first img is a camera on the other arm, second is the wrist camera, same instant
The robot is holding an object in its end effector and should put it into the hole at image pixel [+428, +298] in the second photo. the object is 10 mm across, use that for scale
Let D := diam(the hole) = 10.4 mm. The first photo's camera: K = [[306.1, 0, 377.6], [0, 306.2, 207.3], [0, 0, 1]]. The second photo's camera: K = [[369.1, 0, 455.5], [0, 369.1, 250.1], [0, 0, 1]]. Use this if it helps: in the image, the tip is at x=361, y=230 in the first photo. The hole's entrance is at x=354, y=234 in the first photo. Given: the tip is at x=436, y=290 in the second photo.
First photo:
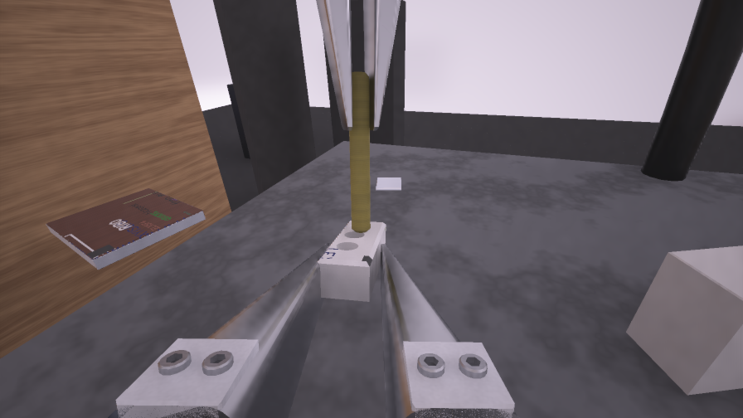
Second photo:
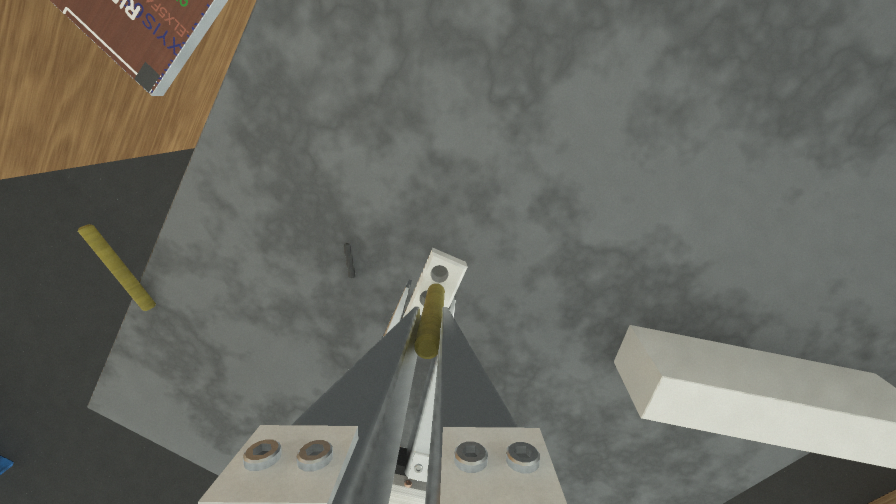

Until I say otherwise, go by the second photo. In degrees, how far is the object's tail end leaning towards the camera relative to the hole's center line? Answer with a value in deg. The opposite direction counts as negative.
-1

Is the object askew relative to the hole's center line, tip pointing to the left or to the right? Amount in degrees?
1° right

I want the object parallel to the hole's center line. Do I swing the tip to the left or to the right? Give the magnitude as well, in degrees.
1° left

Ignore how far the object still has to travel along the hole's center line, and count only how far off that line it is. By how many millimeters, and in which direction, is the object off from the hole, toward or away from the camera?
5.3 mm toward the camera

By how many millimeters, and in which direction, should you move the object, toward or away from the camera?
5.3 mm away from the camera
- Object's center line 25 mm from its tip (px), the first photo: x=360, y=184
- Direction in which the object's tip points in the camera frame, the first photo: [0.00, 0.96, 0.26]
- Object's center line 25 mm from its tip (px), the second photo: x=434, y=304
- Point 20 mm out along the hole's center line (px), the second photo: x=426, y=309
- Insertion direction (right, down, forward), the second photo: [-0.03, -0.16, 0.99]
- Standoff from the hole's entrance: 0.2 mm
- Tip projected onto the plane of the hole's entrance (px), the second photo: x=436, y=290
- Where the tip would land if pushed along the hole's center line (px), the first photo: x=361, y=231

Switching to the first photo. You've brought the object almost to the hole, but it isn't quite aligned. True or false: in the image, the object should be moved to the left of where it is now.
True
